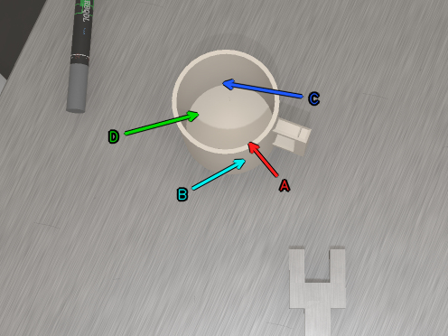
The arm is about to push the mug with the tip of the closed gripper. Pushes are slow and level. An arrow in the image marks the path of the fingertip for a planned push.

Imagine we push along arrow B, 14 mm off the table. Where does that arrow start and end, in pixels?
From [193, 188] to [243, 161]

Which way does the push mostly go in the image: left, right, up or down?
right

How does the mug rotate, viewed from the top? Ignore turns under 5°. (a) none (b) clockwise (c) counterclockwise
c
